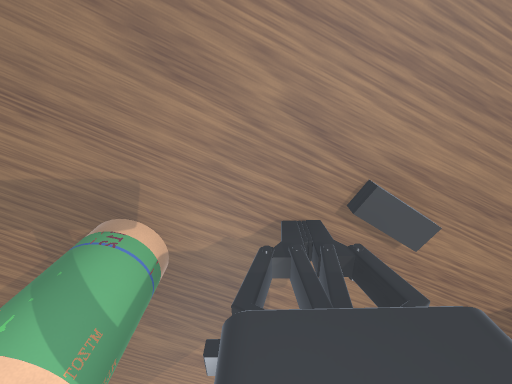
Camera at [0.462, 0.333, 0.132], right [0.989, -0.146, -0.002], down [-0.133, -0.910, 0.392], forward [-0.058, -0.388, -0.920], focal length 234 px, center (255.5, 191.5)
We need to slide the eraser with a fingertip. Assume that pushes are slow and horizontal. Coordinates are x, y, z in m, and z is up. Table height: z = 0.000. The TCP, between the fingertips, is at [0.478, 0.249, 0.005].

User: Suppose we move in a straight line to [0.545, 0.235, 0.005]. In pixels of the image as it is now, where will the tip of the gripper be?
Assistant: [406, 235]

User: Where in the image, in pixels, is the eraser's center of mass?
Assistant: [393, 216]

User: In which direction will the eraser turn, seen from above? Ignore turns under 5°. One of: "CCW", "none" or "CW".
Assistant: CCW
